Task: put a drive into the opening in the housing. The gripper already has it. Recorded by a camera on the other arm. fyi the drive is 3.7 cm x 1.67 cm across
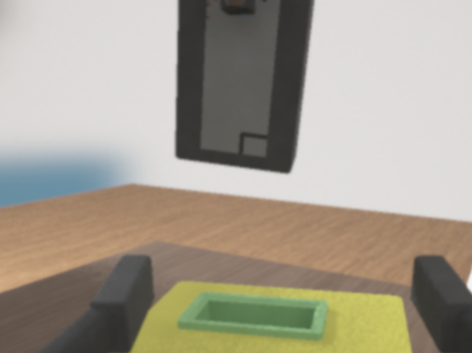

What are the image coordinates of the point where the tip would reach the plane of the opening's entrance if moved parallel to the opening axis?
(238, 313)
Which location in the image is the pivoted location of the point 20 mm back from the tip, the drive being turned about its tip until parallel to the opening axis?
(236, 97)
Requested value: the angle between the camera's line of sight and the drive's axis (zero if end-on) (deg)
72
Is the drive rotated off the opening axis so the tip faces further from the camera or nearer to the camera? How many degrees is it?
12 degrees further
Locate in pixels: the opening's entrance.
(255, 310)
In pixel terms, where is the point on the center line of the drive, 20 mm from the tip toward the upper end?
(241, 99)
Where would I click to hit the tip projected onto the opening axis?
(256, 159)
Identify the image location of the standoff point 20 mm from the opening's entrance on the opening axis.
(255, 256)
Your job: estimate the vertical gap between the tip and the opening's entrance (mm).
53.3
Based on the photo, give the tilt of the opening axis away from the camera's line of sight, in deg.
67
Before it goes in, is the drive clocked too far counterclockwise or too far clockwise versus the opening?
counterclockwise
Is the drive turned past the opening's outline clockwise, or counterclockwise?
counterclockwise
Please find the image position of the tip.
(237, 160)
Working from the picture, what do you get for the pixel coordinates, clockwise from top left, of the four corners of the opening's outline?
(208, 296), (315, 304), (310, 327), (191, 317)
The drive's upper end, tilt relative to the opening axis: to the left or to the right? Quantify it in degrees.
4 degrees right
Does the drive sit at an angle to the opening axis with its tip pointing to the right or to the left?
Left
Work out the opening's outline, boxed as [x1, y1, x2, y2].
[191, 296, 315, 327]
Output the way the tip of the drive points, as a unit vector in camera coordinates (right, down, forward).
[-0.09, 0.91, 0.40]
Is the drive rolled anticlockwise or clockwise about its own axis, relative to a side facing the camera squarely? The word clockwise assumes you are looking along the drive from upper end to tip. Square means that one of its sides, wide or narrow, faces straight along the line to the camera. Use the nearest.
Clockwise
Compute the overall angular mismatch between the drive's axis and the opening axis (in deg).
13
